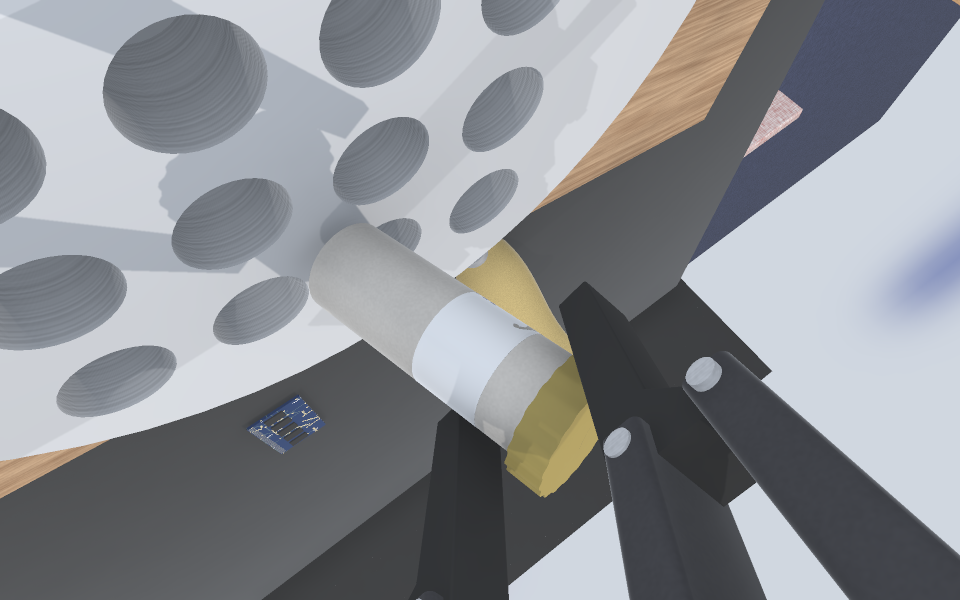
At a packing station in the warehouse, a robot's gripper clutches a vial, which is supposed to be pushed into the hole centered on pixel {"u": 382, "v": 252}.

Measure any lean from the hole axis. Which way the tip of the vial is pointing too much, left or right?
It points too much to the left.
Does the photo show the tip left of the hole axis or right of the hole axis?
Left
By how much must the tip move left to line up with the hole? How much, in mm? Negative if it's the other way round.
-10.6
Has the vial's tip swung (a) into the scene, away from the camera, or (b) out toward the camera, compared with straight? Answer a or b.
a
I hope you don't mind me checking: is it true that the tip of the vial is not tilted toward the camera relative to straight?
Yes
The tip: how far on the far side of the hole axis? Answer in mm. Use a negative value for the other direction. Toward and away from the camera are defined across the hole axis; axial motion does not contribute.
-16.4
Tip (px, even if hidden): (345, 264)
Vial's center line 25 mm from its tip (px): (409, 310)
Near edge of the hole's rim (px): (369, 232)
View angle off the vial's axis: 52 degrees
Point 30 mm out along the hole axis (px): (438, 325)
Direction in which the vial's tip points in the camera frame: [-0.75, -0.49, 0.45]
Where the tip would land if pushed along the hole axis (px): (335, 250)
